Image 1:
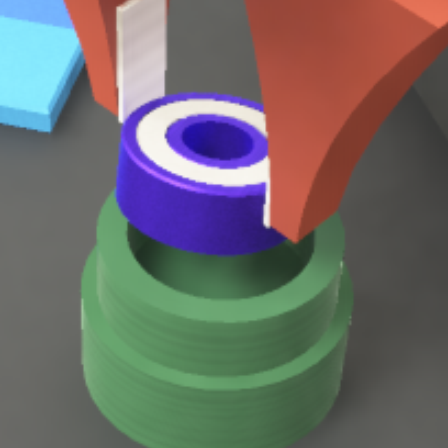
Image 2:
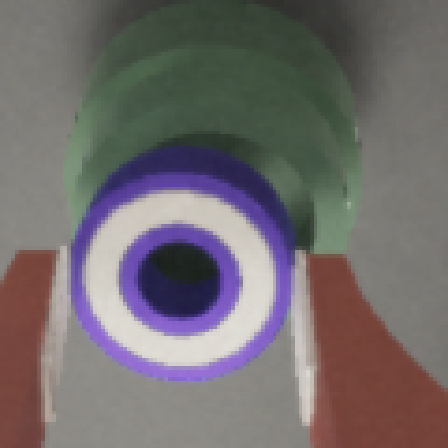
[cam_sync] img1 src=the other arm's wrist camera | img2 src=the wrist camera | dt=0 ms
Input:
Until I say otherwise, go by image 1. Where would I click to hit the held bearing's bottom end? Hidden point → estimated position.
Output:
(209, 200)
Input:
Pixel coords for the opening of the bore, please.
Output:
(221, 232)
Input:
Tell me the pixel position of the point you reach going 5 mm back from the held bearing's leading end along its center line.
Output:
(214, 163)
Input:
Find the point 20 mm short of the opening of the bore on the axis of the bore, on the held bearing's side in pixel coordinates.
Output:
(230, 93)
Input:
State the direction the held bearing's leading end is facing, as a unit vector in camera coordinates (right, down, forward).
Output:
[-0.13, 0.76, 0.64]
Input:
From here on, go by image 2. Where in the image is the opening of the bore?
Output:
(209, 226)
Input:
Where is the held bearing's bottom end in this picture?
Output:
(188, 246)
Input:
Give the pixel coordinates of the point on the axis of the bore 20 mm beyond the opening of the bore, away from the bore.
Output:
(200, 347)
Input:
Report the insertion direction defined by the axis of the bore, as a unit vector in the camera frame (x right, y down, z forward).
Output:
[0.01, -0.43, 0.90]
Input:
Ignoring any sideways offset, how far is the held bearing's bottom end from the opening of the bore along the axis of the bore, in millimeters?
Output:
3.7 mm
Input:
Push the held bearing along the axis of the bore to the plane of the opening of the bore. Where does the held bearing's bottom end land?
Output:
(190, 227)
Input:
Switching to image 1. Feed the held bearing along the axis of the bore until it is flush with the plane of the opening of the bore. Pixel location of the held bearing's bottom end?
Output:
(207, 224)
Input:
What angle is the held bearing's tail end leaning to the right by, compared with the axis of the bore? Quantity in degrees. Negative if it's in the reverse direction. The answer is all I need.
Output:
+4
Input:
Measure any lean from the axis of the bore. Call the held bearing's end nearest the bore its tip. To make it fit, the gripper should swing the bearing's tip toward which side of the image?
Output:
Right
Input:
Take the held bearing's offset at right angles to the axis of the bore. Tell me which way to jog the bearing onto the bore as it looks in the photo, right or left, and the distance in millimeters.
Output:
Right, 1.6 millimeters
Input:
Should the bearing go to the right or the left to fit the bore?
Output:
It should go to the right.
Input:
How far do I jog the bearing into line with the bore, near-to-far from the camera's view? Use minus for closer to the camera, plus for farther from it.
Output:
-1.2 mm
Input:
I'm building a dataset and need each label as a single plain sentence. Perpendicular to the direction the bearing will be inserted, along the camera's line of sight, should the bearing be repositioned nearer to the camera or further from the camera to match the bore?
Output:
It should be repositioned nearer to the camera.
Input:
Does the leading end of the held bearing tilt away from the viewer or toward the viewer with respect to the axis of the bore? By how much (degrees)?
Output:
9° toward
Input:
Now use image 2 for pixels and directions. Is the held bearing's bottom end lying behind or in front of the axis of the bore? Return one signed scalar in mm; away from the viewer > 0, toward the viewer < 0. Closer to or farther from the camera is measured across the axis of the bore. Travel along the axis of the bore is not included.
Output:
+0.3
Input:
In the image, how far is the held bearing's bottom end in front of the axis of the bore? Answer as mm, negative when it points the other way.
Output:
-0.3
